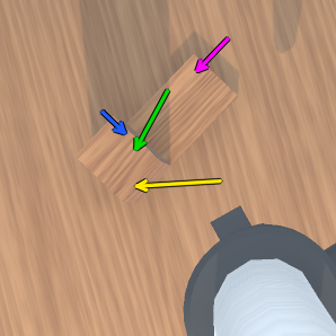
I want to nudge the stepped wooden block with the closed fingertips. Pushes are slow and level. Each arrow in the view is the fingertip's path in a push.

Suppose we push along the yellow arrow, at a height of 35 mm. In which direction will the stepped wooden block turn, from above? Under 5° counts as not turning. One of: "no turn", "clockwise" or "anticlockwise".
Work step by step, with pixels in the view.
The push goes from [220, 181] to [137, 186].
In the view, it goes mostly left.
The center of mass is at [139, 149].
The push's line passes below the center of mass.
Pushing left, below the center of mass, turns it clockwise.
Answer: clockwise
